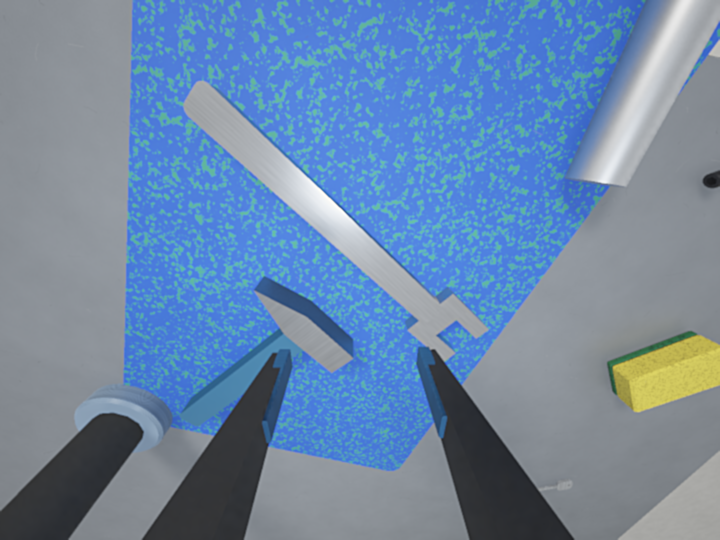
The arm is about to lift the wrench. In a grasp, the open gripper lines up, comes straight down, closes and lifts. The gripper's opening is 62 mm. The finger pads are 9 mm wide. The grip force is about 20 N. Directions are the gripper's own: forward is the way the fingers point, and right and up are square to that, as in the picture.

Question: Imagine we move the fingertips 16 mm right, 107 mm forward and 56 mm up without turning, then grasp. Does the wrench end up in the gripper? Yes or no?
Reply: No

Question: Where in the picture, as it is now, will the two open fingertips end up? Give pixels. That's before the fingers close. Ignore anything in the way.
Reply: (333, 205) and (411, 204)

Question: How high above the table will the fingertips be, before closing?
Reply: 5 mm
